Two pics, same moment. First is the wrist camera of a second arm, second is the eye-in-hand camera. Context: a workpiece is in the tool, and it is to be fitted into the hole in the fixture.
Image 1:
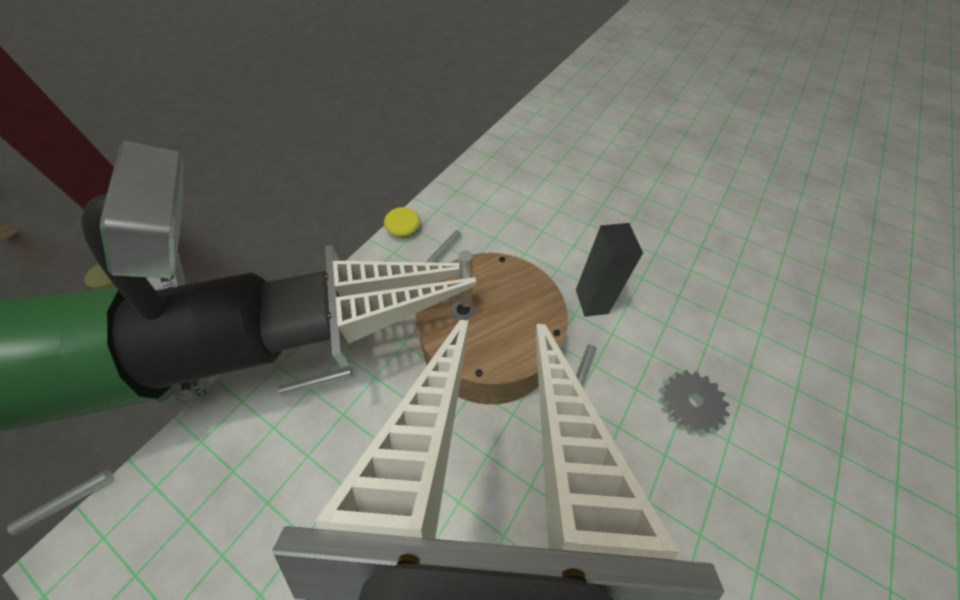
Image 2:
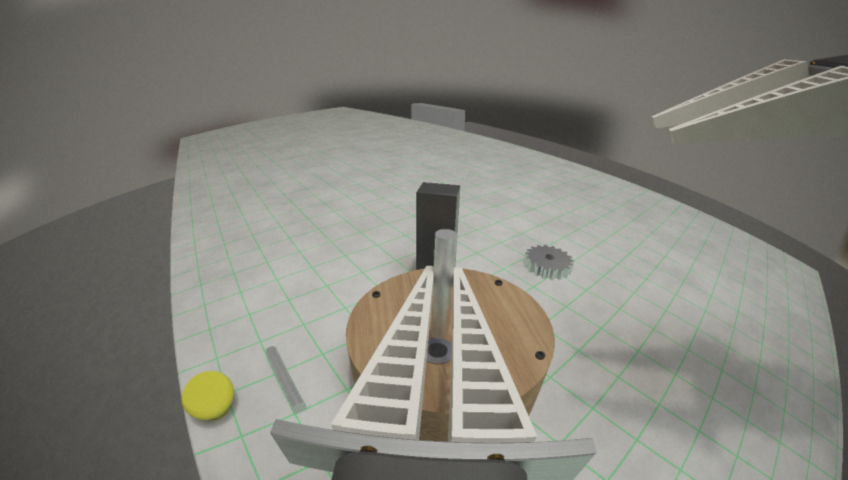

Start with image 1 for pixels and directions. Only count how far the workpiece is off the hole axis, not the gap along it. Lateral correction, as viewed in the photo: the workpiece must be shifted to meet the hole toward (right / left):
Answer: Left
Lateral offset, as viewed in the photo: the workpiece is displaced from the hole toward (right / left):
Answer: Right
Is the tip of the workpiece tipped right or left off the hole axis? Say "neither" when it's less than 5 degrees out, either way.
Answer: neither
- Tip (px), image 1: (466, 301)
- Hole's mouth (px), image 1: (463, 309)
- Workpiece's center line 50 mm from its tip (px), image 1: (465, 265)
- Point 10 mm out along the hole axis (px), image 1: (462, 302)
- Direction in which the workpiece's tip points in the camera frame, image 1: [-0.02, 0.53, 0.85]
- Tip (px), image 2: (439, 332)
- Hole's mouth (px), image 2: (437, 350)
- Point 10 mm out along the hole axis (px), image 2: (438, 337)
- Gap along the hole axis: 0.0113 m
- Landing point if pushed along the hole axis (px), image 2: (438, 346)
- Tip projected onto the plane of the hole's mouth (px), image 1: (466, 309)
